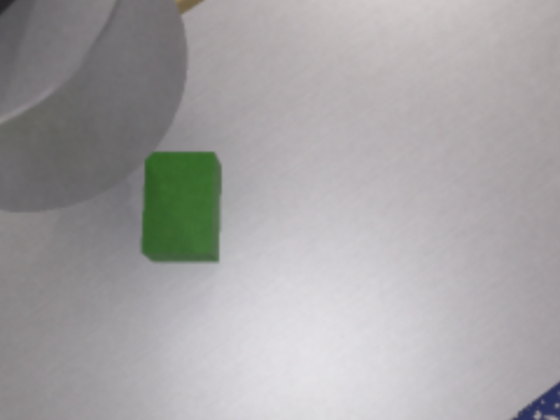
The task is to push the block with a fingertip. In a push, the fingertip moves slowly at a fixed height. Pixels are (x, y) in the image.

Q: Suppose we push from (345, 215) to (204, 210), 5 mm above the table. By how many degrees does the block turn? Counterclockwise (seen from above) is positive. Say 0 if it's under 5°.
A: 0

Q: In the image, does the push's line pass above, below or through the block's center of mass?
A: Through it

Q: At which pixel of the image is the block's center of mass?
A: (183, 207)

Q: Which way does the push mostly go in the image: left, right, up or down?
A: left
